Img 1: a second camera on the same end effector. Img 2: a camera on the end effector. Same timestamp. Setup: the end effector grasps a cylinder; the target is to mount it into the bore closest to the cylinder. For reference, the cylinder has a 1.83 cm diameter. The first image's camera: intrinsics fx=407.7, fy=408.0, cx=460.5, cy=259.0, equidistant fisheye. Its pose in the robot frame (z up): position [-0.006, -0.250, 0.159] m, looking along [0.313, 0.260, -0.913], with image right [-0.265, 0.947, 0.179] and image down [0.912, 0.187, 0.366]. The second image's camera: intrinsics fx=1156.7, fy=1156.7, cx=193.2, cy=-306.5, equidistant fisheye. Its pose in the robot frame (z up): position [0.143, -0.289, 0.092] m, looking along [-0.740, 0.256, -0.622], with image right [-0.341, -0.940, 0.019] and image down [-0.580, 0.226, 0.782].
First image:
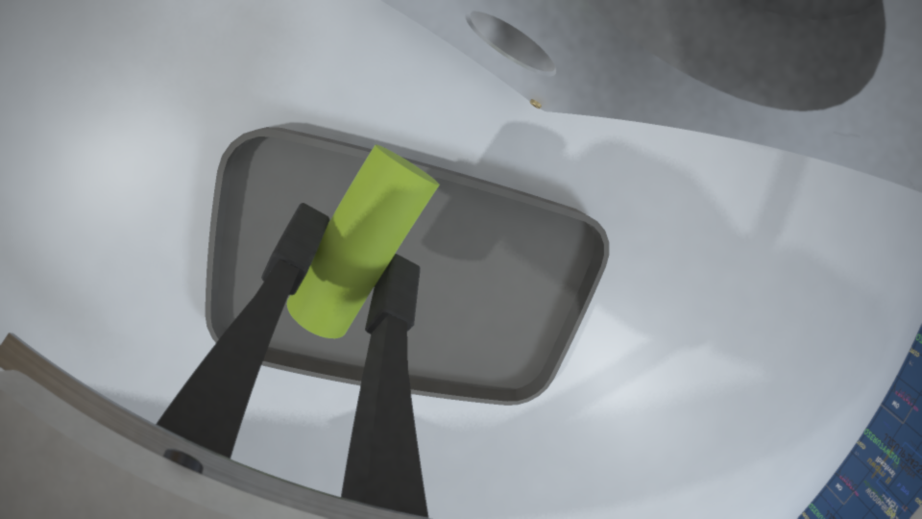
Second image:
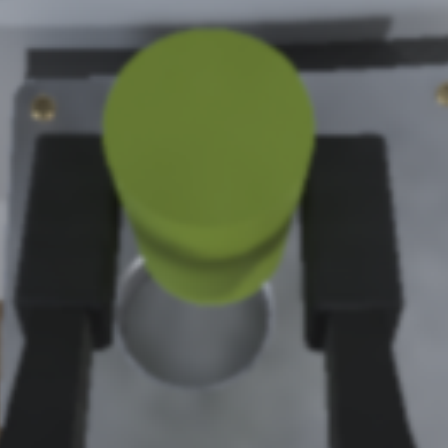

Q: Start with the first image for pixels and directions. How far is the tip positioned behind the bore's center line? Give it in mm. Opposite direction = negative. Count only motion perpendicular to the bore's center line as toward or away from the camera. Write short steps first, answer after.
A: Tip at (407, 164), bore at (510, 44)
Gap along the axis ≈ 37.0 mm
Pushed straight in, it lands at (493, 39)
Its miss has a component of 5.4 px away from the viewer
Scale that way ≈ 1.14 px/mm
Offset = 5.4 / 1.14 = 4.7 mm
So: 4.7
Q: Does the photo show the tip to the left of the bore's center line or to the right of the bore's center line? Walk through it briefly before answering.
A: Tip at (407, 164), bore at (510, 44)
Gap along the axis ≈ 37.0 mm
Pushed straight in, it lands at (493, 39)
Its miss has a component of 16.6 px to the left
Scale that way ≈ 4.25 px/mm
Offset = 16.6 / 4.25 = 3.9 mm
So: left
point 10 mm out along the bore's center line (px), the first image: (486, 78)
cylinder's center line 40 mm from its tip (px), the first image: (328, 294)
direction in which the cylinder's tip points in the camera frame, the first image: [0.56, -0.80, -0.21]
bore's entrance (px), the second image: (193, 314)
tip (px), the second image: (212, 234)
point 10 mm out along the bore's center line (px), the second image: (191, 305)
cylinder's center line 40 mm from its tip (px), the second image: (209, 147)
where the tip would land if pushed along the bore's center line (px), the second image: (213, 281)
